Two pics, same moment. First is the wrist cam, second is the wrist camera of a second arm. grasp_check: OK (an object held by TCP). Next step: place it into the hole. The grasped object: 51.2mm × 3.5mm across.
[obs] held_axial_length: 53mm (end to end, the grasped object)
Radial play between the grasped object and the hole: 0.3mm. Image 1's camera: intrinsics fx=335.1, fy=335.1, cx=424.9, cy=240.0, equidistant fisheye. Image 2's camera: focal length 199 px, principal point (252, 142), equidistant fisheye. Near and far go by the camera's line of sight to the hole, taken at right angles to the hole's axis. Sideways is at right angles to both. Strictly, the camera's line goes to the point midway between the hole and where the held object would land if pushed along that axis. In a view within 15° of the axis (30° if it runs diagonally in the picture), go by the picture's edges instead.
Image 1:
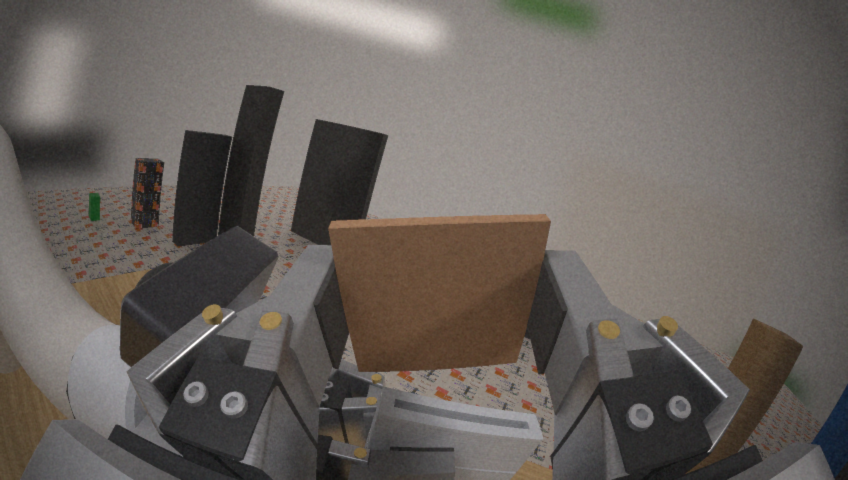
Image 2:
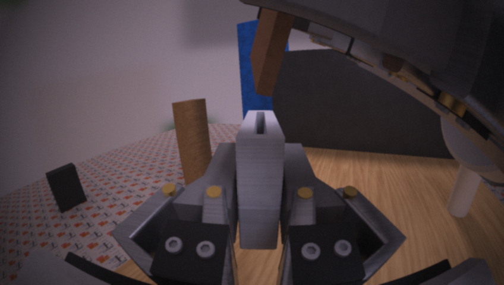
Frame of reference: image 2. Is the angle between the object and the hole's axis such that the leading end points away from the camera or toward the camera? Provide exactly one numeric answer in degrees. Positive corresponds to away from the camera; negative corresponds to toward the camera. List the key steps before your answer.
If it were straight, the object would be seen about 95° from end-on
It's seen about 78° from end-on
Its rear end leans 95 - 78 = 17° toward the camera, so its leading end points away from the camera
So: 17

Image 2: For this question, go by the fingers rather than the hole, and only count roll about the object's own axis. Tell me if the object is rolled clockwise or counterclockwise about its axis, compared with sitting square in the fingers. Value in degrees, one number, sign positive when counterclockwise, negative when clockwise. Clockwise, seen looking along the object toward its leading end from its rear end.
6

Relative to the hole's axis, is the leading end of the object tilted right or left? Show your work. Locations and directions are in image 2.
Leading end at (256, 69)
10 mm back along its center line: (264, 41)
If it were straight, that would be at (256, 40)
The difference has a component of 7.4 px right
At about 3.07 px/mm, that's 7.4 / 3.07 = 2.4 mm
Its rear end leans asin(2.4 / 10) = 14° that way, so its leading end points left
So: Left

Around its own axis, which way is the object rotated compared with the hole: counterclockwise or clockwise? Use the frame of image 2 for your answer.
Counterclockwise

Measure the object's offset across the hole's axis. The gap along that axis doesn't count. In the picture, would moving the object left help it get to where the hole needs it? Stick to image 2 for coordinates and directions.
No

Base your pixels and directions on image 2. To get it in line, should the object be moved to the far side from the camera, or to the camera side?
To the far side from the camera, 16.2 mm.

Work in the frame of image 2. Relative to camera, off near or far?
Near

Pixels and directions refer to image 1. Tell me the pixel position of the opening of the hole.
(465, 416)

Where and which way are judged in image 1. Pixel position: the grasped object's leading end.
(438, 365)

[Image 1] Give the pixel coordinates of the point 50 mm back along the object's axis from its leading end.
(442, 229)

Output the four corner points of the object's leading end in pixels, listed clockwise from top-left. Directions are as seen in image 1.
(359, 364), (514, 355), (516, 363), (358, 372)

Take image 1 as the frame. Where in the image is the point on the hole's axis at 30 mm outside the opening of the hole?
(497, 354)

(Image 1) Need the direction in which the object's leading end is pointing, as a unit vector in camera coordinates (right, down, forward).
[0.01, 0.85, 0.52]

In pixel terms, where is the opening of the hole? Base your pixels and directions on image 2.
(260, 119)

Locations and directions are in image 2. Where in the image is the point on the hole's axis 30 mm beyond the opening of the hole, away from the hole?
(260, 48)

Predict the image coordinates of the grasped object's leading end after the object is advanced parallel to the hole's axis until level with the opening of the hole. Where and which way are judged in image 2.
(256, 127)

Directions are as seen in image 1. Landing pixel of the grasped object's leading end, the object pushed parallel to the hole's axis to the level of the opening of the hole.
(421, 406)
